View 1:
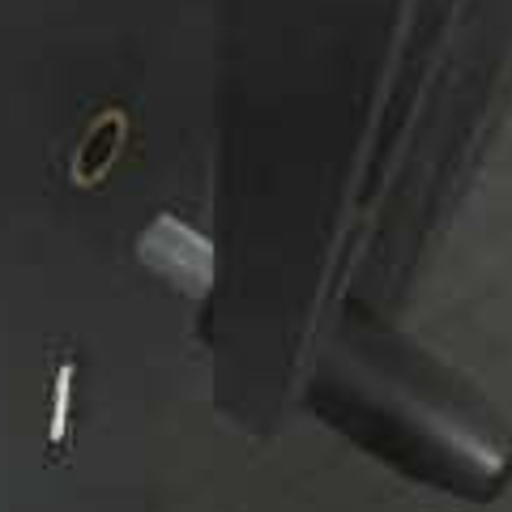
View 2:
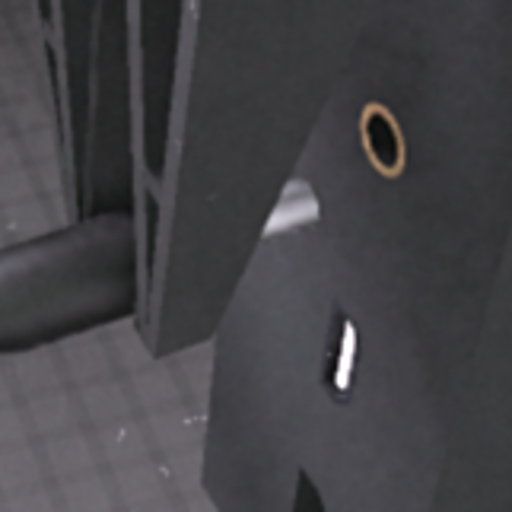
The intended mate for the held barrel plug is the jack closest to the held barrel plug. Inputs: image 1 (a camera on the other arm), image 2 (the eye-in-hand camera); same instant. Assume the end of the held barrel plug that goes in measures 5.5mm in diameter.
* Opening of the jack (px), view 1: [98, 148]
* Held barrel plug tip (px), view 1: [147, 235]
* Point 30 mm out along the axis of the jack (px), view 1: [349, 294]
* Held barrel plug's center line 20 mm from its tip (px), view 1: [306, 340]
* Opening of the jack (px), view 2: [382, 140]
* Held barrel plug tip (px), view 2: [312, 200]
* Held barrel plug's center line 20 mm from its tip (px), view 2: [145, 255]
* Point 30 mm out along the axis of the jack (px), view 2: [132, 228]
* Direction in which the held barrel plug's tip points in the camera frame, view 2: [0.92, -0.32, 0.21]
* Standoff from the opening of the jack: 7.5 mm
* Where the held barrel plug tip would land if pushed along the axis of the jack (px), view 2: [371, 178]
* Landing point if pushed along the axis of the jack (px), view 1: [89, 200]
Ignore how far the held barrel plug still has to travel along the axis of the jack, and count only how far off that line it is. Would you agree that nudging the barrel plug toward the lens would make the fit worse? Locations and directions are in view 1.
No
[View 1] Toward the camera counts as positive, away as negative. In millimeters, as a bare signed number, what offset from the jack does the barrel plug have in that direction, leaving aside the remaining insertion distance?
-4.0
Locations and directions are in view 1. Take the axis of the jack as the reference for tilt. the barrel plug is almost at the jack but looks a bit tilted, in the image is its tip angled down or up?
its tip is angled up.
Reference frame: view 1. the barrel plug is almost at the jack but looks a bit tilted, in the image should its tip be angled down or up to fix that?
its tip should be angled down.
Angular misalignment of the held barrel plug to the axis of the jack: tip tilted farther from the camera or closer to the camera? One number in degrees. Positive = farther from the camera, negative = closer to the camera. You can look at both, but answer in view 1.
+0.8
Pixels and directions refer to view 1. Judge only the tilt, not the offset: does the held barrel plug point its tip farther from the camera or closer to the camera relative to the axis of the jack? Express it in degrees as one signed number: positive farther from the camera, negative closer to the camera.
+0.8
